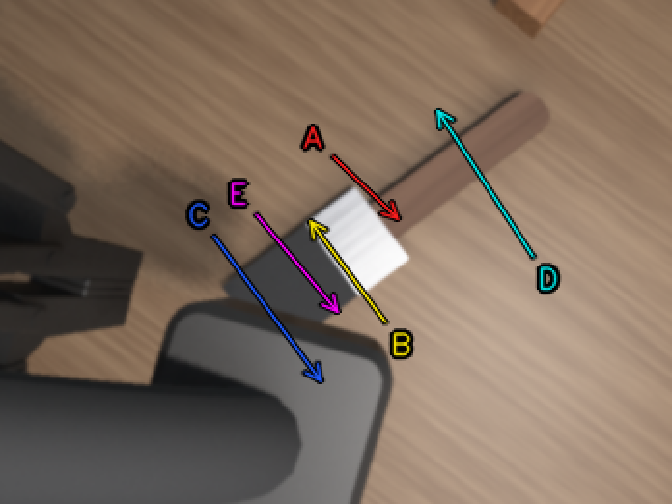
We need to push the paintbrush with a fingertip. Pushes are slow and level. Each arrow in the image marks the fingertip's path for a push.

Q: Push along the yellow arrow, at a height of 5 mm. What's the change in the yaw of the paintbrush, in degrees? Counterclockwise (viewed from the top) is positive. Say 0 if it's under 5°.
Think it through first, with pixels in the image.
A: The push goes from (385, 322) to (310, 221).
In the image, it goes mostly up.
The center of mass is at (375, 228).
The push's line passes left of the center of mass.
Pushing up, left of the center of mass, turns it clockwise.
Answer: -34
